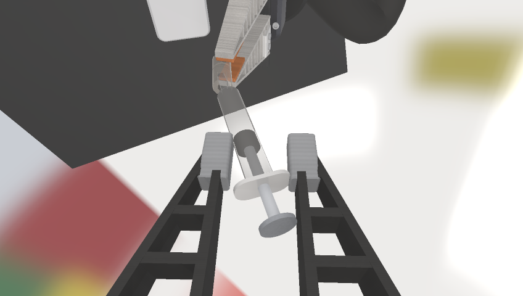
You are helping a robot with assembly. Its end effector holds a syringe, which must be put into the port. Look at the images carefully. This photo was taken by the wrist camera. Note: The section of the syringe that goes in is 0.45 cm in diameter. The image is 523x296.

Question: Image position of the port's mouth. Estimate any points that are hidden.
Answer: (222, 87)
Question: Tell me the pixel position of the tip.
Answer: (221, 76)
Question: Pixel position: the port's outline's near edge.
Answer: (222, 83)
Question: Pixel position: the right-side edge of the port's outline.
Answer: (227, 87)
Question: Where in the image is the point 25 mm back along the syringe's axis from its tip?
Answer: (234, 111)
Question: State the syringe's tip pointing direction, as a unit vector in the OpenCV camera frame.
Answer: [-0.30, -0.73, 0.62]
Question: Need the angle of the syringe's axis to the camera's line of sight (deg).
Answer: 36°
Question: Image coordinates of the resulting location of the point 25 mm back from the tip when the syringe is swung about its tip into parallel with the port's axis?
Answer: (222, 112)
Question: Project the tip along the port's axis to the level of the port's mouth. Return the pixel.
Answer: (221, 74)
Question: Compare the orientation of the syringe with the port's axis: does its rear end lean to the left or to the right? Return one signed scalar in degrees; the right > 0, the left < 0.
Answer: 11
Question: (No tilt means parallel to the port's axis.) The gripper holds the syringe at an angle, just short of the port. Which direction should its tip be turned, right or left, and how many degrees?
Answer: Right, 11 degrees
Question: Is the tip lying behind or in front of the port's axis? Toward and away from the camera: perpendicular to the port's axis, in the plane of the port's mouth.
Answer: In front
